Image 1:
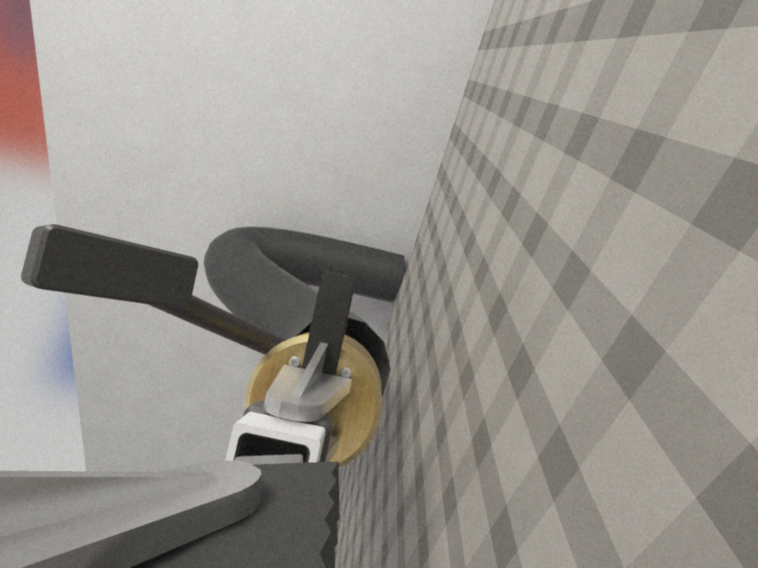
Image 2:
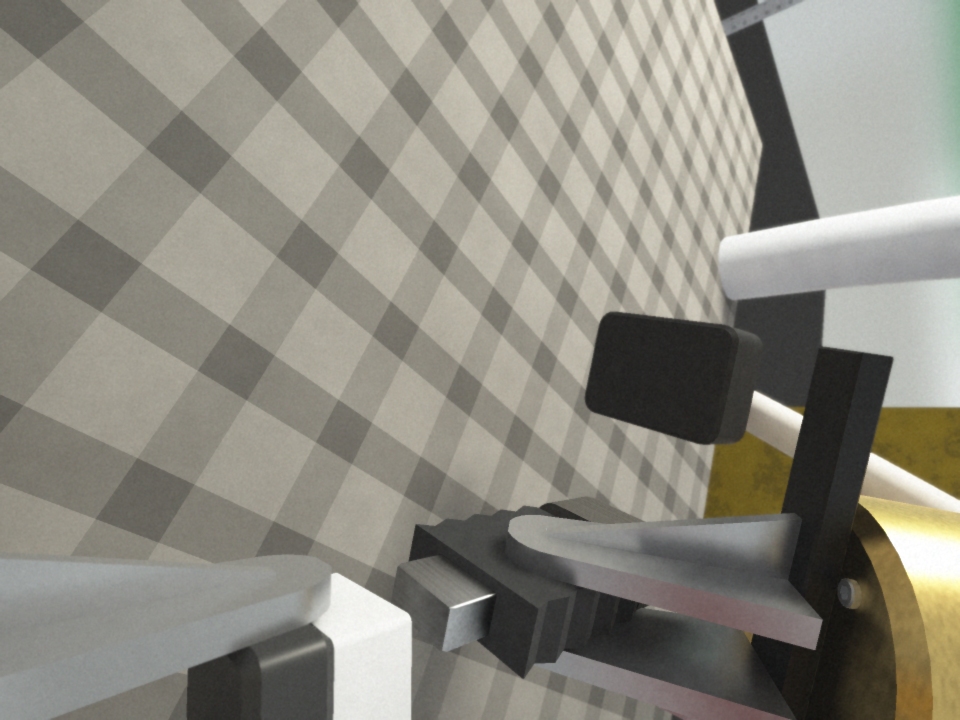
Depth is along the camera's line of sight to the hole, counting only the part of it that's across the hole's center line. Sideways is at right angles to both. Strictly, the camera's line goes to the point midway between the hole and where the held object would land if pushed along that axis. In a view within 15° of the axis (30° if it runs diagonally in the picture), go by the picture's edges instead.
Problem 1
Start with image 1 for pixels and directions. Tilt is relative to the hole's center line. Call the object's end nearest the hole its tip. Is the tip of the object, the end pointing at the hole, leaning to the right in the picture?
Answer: No
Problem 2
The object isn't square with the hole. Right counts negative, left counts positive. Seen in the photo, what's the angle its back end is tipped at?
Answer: -2.7°
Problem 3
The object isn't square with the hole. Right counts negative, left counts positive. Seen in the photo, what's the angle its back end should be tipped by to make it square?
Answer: 2.7°
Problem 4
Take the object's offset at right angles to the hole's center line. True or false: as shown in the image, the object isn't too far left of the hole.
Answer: True
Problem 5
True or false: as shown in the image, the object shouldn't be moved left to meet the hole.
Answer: False
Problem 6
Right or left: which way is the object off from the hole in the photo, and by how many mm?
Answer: Right, 2.8 mm
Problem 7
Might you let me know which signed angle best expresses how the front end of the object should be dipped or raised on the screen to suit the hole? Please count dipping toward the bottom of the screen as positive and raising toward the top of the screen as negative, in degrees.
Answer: +3.2°
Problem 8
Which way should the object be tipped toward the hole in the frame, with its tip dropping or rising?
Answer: dropping
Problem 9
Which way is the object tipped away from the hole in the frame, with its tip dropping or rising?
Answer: rising
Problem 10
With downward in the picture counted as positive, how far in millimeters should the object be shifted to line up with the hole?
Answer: +1.5 mm
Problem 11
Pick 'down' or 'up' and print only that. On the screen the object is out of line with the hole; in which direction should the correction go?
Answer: down
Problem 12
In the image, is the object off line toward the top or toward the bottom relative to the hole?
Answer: Toward the top
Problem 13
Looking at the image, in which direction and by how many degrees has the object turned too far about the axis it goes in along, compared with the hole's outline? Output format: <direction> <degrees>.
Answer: counterclockwise 13.0
